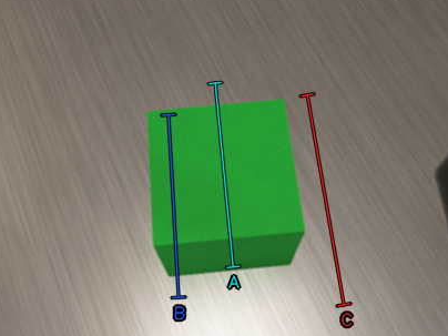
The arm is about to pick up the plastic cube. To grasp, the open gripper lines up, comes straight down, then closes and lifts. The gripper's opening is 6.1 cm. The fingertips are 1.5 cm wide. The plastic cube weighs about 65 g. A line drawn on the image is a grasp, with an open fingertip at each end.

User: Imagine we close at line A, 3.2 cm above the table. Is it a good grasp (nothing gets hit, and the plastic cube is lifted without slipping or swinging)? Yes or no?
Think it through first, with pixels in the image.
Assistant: Open fingertips: [215, 83] and [233, 266]
Way in: clear.
The fingers overlap it by 1.0 cm from their tips.
Width at the pads: 4.1 cm
Once gripped, the pads press on it head-on.
Weight: about 65 g
Center of mass: [223, 193], 0.1 cm horizontally from the middle of where it's gripped
The pads can hold that.
Answer: Yes
